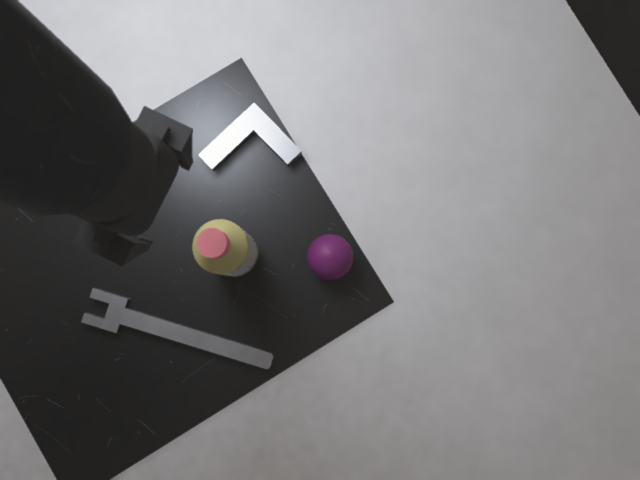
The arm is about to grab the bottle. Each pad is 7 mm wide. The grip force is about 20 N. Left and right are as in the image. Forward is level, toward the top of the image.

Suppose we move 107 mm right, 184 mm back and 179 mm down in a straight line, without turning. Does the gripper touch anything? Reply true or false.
false
